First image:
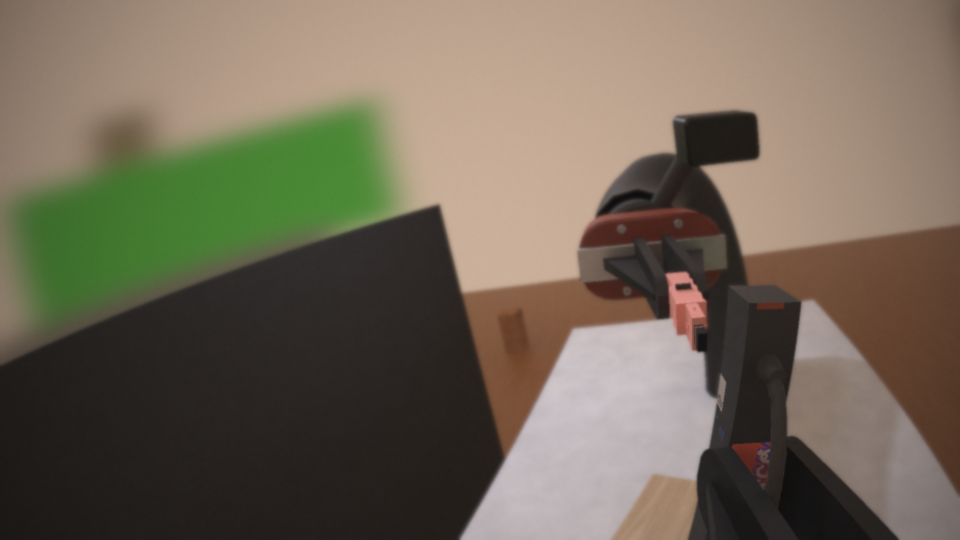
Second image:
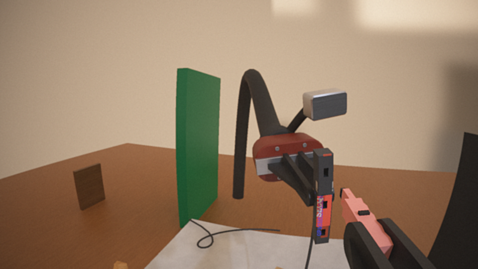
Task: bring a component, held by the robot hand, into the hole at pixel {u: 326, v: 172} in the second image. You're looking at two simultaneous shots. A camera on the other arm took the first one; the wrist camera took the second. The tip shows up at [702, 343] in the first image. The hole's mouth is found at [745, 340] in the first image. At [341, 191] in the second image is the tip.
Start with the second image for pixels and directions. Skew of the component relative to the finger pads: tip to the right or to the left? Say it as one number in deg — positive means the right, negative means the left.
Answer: 2
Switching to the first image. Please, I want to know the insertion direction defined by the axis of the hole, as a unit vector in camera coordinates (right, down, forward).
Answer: [-0.27, 0.21, -0.94]
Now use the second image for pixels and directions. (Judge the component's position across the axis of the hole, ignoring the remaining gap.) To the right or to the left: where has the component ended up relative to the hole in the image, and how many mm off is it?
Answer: To the right, 7.3 mm
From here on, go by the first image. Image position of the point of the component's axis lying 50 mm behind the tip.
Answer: [679, 294]
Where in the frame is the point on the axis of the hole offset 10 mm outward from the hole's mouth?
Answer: [734, 327]
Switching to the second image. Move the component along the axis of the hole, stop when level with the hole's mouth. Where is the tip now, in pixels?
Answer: [334, 180]
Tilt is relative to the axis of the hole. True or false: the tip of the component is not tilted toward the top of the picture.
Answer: True
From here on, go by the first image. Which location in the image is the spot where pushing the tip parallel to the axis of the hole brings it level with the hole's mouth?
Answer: [718, 369]
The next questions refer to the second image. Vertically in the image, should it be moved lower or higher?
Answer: Higher
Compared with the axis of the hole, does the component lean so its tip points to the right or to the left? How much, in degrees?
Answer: right, 2°
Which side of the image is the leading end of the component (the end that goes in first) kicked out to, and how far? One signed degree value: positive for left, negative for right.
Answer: -2°
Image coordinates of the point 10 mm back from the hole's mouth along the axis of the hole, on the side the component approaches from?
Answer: [329, 178]
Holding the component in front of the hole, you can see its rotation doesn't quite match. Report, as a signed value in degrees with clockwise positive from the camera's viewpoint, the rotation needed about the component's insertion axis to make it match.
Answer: -5 degrees
